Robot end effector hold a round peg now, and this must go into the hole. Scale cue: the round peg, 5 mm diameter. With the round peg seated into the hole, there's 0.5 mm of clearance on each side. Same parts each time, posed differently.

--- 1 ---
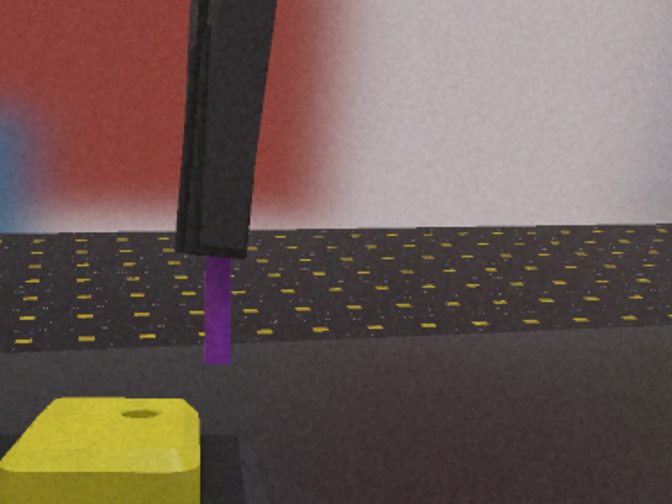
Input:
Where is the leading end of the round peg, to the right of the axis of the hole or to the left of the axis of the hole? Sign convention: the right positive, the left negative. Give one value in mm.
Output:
13.2

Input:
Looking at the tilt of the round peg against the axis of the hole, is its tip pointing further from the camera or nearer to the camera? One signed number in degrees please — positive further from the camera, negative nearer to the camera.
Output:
-8.0

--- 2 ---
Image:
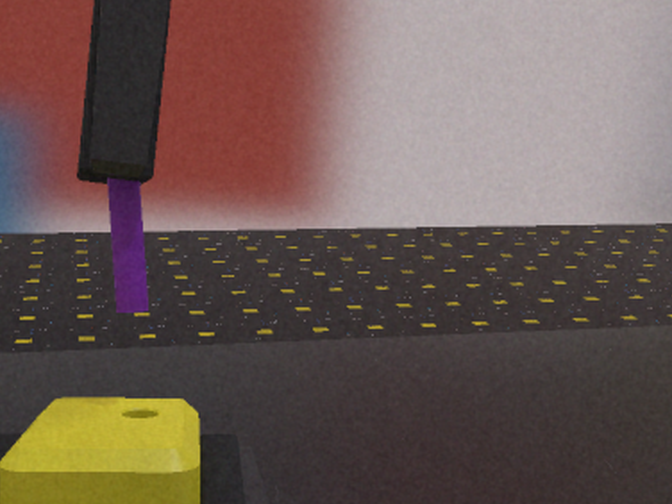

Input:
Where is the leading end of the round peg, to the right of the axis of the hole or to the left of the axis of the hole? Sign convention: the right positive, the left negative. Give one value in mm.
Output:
-1.2

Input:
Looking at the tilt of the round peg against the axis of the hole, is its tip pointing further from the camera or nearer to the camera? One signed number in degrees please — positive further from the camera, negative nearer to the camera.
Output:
-3.4

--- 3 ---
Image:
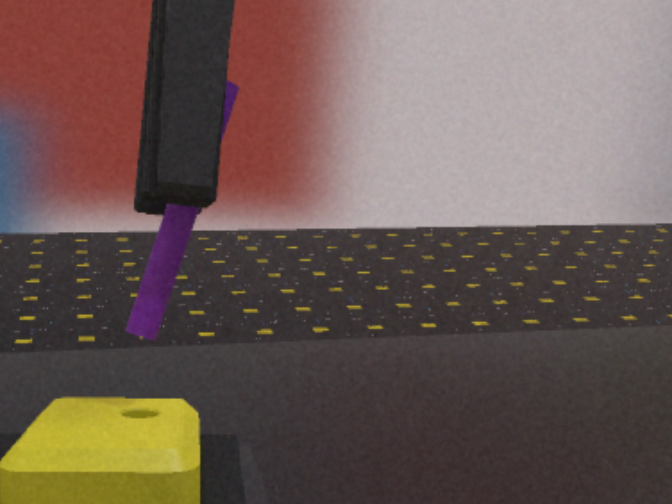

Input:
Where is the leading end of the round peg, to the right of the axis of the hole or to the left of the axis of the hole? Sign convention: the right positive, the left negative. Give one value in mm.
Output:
0.0

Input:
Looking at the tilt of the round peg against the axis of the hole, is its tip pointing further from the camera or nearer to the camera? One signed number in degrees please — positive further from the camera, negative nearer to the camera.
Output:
-3.5
